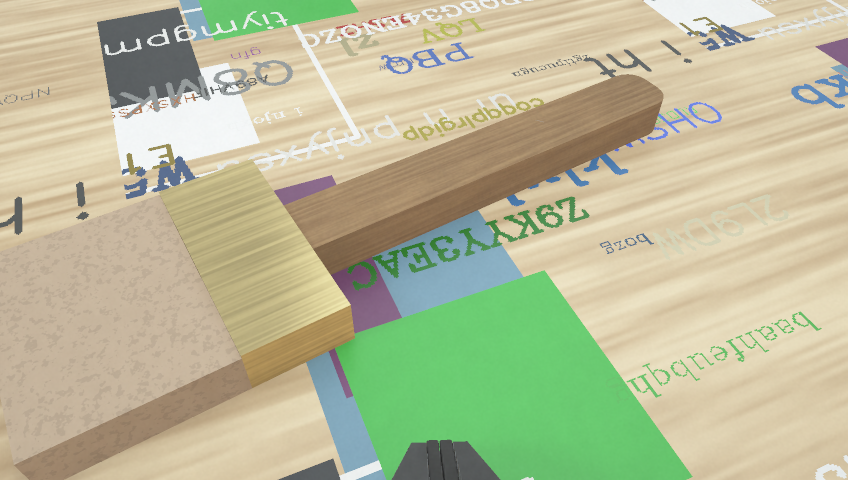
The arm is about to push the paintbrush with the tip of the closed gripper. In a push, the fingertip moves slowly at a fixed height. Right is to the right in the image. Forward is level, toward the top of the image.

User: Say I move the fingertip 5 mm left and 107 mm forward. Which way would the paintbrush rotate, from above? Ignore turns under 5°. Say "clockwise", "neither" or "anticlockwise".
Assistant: anticlockwise

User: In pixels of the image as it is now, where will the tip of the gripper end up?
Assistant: (418, 135)

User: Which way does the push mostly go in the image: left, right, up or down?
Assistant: up

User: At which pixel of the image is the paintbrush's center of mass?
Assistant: (300, 242)

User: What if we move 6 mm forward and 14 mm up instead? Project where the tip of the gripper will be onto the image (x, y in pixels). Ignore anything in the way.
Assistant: (440, 410)
